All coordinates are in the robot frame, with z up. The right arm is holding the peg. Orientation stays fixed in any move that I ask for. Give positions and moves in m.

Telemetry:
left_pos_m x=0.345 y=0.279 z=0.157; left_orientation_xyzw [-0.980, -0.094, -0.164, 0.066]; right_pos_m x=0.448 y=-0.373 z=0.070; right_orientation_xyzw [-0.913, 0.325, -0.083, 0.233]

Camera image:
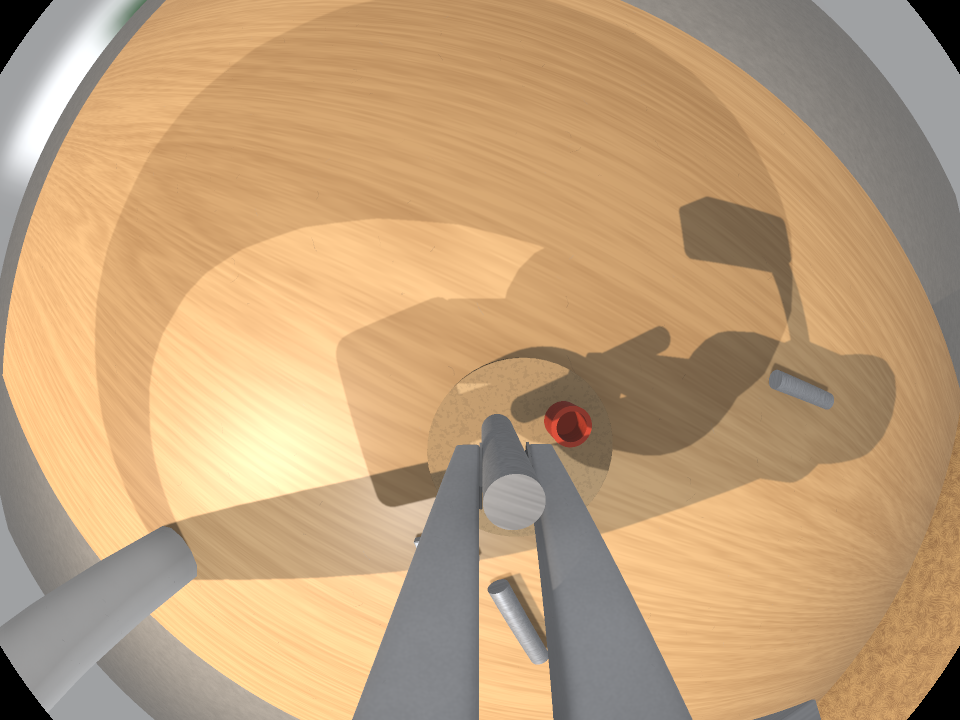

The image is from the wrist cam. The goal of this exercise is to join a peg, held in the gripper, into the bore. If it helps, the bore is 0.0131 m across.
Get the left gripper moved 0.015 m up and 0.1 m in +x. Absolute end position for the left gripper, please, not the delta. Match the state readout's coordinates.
x=0.445 y=0.279 z=0.172
